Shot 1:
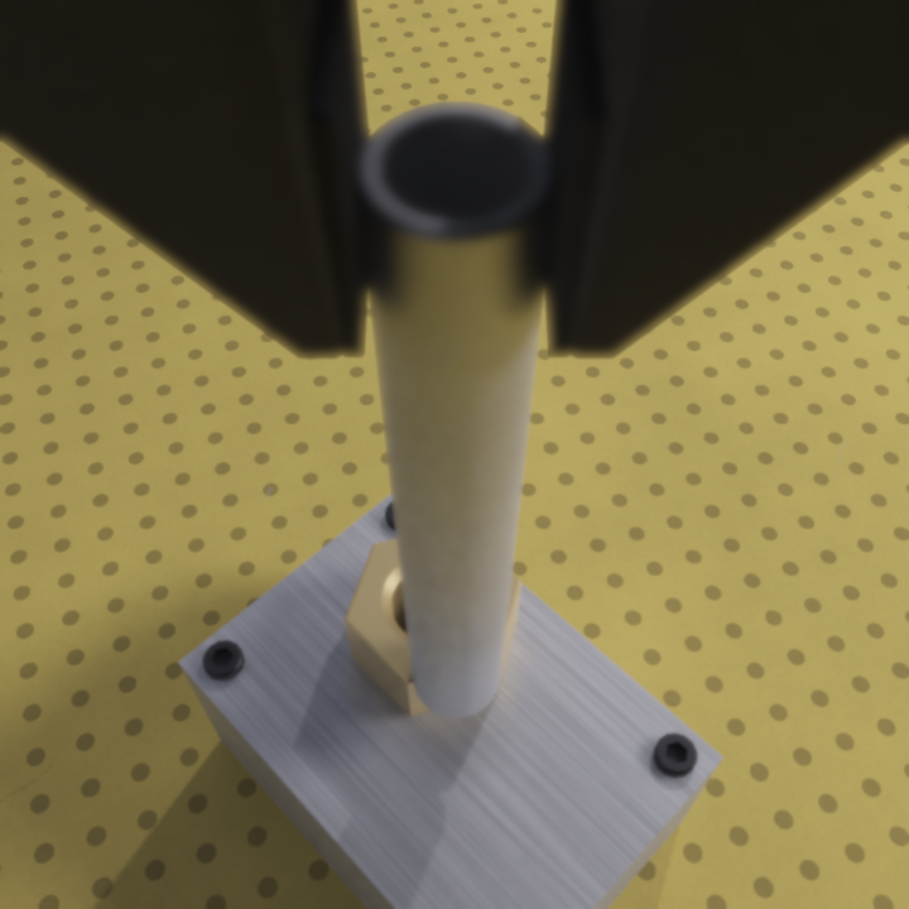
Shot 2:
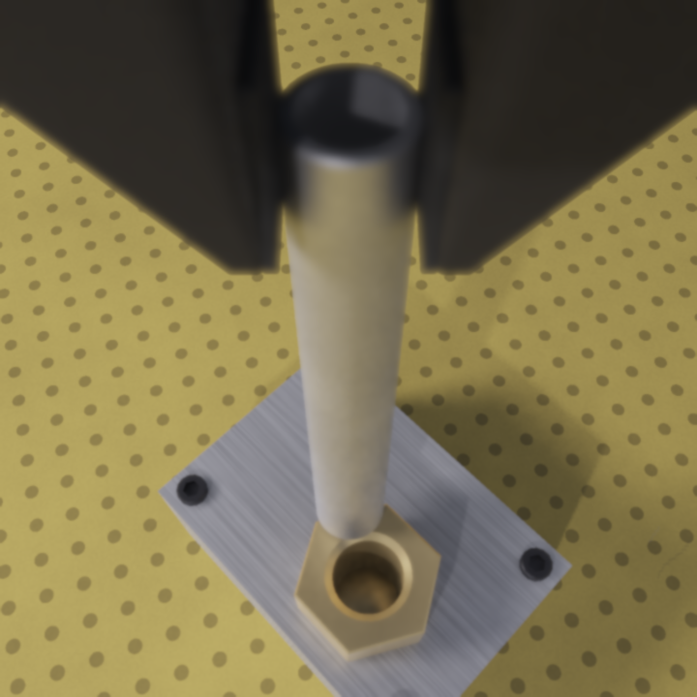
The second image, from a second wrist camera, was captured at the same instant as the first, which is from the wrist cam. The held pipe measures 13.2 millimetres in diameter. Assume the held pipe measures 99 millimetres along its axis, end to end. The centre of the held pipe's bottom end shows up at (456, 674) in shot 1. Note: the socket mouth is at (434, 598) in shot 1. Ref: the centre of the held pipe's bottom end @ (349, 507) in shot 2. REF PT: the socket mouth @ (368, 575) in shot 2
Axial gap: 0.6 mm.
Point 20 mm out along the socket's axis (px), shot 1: (431, 533)
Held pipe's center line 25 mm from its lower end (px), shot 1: (456, 608)
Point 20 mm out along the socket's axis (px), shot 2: (370, 550)
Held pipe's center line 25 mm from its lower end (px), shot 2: (349, 455)
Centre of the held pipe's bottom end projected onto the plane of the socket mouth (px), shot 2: (349, 507)
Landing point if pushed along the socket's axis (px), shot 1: (456, 676)

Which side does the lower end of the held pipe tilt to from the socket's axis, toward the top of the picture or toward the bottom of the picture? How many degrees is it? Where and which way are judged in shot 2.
4.0 degrees down

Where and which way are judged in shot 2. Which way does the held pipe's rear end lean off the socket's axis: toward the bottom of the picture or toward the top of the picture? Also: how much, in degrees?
4.0 degrees up

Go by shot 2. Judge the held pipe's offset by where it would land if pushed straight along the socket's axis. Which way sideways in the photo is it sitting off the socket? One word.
left

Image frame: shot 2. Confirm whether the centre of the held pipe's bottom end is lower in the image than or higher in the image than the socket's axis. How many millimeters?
13.1 mm higher

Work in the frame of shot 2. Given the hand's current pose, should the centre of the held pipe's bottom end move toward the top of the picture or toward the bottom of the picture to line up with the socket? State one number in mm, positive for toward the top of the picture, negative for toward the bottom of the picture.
-13.1

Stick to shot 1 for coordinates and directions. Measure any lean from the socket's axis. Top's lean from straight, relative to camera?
4.0° toward the camera.

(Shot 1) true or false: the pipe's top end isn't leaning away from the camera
true
